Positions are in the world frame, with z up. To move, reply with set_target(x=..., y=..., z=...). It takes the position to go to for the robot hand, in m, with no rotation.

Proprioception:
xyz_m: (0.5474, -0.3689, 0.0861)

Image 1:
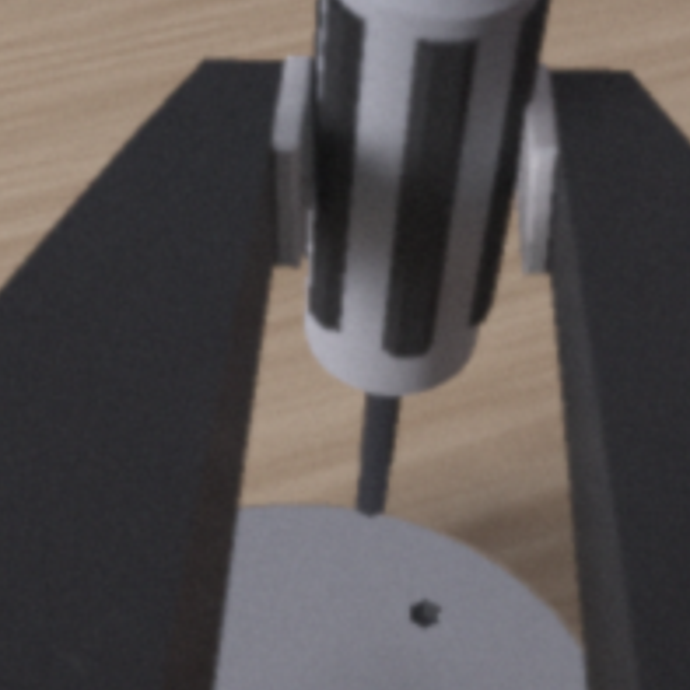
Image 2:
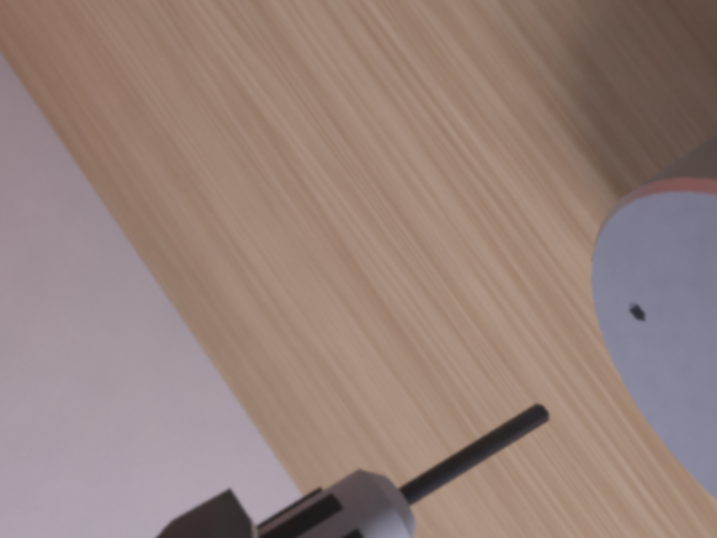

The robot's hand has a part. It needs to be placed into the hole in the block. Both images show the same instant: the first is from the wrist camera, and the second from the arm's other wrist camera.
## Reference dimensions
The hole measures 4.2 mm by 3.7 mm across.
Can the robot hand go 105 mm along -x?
set_target(x=0.4424, y=-0.3689, z=0.0861)
